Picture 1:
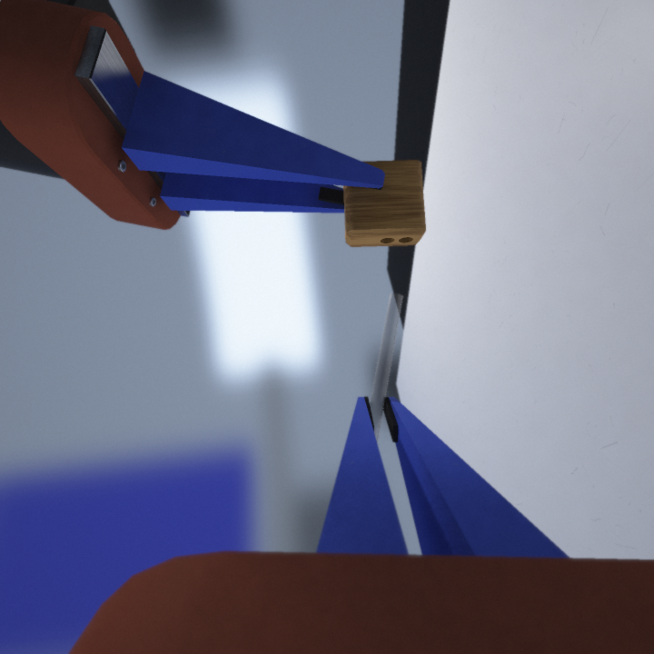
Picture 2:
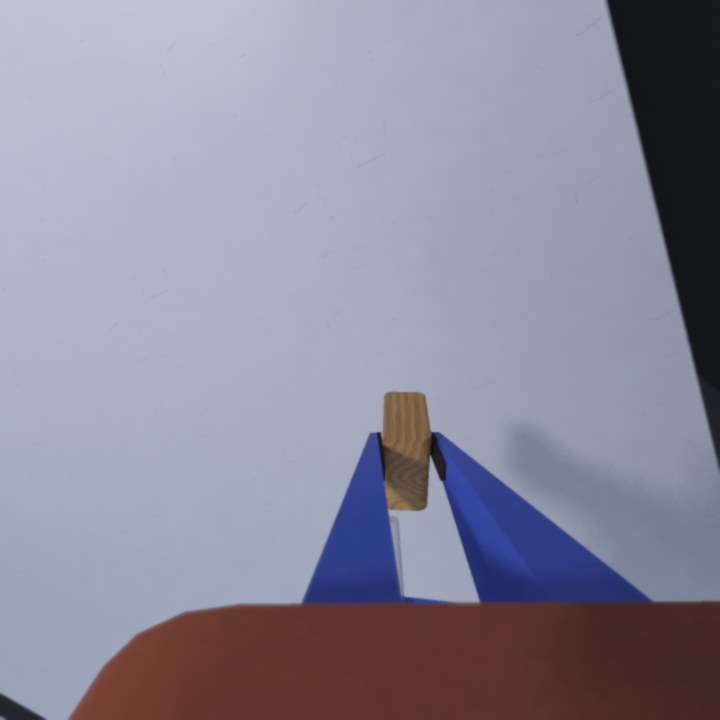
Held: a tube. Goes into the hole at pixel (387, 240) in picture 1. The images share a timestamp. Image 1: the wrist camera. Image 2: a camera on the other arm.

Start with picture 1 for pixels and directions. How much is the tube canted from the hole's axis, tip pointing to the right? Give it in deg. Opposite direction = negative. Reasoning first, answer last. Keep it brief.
Tip at (396, 295)
50 mm back along its center line: (379, 392)
If it were straight, that would be at (402, 395)
The difference has a component of 22.7 px to the left
At about 2.09 px/mm, that's 22.7 / 2.09 = 10.9 mm
Its back end leans asin(10.9 / 50) = 13° that way, so its tip points to the right
So: 13
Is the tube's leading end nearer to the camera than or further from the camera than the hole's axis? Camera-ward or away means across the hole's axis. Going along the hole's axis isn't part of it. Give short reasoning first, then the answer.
Picture 1: tip at (396, 295), hole at (387, 240)
Picture 2: tip at (392, 519), hole at (403, 481)
Let g be the gap along the axis, d the offset away from picture 1's camera, and s the offset to the right in picture 1
s ≈ 2.9 mm
In picture 1 it looks 27.9 mm out along the axis: 0.93 g + 0.37 d = 27.9
In picture 2 it looks -5.3 mm across the axis (right is positive): -0.99 d + 0.13 s = -5.3
Solving: g = 27.7 mm, d = 5.7 mm
So: Further
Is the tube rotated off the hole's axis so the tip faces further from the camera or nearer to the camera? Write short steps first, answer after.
If it were straight, the tube would be seen about 77° from end-on
It's seen about 70° from end-on
Its back end leans 77 - 70 = 7° nearer to the camera, so its tip points further from the camera
So: Further
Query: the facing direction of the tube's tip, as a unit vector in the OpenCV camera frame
[0.21, -0.95, 0.23]
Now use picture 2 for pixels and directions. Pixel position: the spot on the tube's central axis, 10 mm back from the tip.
(393, 537)
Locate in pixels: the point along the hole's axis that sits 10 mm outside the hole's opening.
(403, 497)
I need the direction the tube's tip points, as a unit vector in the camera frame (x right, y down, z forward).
[-0.08, -0.98, -0.16]
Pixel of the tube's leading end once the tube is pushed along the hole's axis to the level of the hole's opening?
(392, 475)
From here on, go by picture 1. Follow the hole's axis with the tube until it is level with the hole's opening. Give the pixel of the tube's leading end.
(393, 244)
